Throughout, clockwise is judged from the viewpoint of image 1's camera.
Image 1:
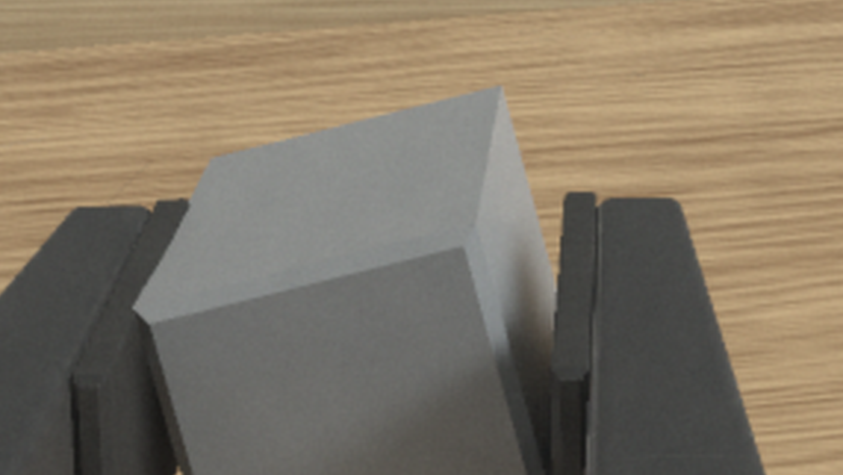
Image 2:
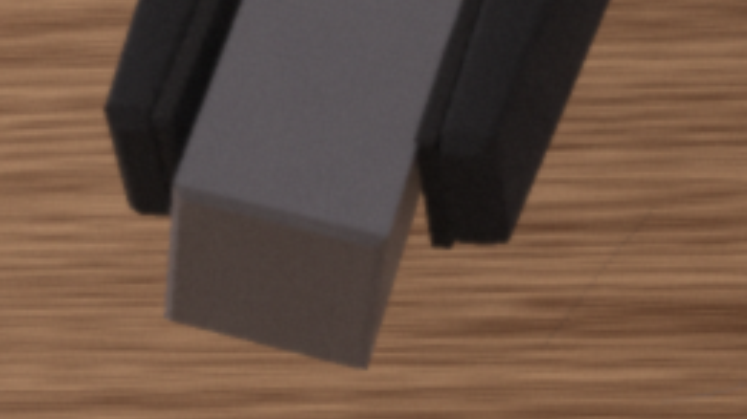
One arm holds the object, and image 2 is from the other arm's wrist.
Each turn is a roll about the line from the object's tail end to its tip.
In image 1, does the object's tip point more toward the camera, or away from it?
Away
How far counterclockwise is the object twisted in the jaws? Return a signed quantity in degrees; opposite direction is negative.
13
